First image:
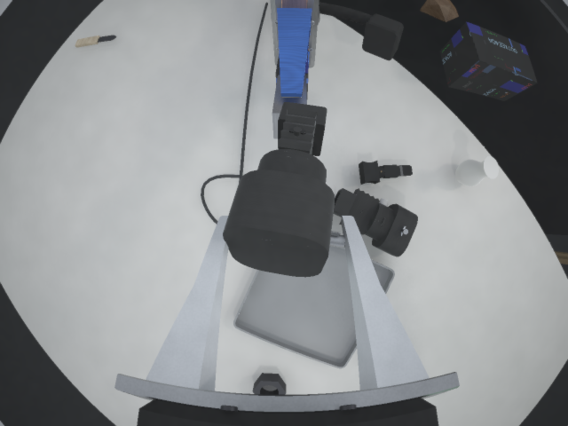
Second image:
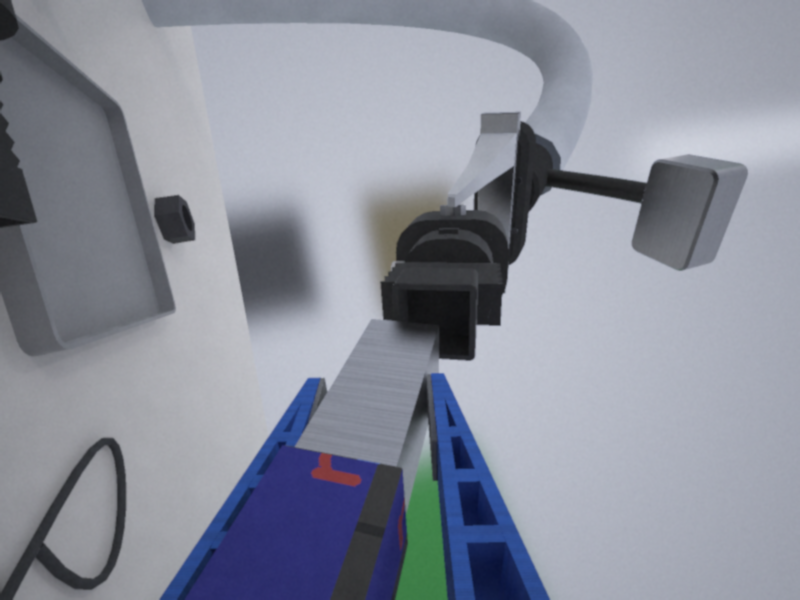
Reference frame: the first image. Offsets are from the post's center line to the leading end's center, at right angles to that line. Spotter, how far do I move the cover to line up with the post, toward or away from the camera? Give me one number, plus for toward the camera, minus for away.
-9.1 mm
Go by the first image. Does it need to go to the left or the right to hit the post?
left
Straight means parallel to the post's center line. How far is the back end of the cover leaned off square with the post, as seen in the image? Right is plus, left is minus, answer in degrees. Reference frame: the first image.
-7°
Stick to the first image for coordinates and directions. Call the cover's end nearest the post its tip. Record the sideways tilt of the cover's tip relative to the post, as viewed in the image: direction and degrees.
Right, 7°
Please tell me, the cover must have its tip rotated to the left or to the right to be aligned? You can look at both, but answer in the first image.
To the left.
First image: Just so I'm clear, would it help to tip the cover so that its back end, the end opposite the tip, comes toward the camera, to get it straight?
Yes
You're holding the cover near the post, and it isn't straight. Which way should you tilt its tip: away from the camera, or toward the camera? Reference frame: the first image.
away
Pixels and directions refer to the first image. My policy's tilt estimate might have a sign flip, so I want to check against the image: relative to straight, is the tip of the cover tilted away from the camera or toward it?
The tip is tilted toward the camera.
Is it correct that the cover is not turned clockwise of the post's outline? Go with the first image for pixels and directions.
No
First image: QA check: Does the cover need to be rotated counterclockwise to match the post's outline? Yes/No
Yes
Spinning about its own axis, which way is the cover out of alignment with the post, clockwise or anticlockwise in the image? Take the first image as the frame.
It's out clockwise.
